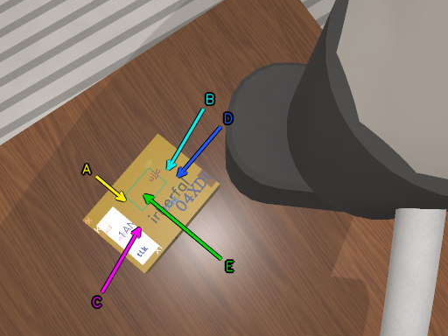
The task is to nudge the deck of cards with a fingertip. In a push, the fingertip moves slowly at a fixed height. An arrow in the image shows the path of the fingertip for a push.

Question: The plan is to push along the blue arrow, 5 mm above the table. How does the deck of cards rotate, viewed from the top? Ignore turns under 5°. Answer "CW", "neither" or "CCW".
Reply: neither
